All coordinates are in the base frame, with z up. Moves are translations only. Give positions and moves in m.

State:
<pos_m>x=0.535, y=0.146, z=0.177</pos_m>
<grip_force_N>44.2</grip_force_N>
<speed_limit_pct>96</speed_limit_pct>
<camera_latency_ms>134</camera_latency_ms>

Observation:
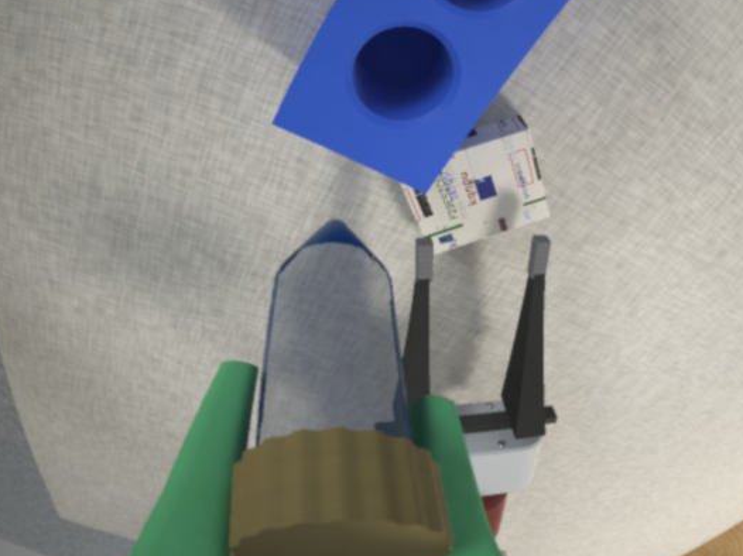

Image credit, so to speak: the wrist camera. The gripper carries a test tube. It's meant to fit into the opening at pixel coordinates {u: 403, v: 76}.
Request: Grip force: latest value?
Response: 44.2 N

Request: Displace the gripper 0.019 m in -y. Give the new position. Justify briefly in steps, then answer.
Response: Now at x=0.535, y=0.146, z=0.177
Move by x=0.000, y=-0.019, z=0.000
x: 0.535 + 0.000 = 0.535
y: 0.146 - 0.019 = 0.127
z: 0.177 + 0.000 = 0.177
Answer: x=0.535, y=0.127, z=0.177
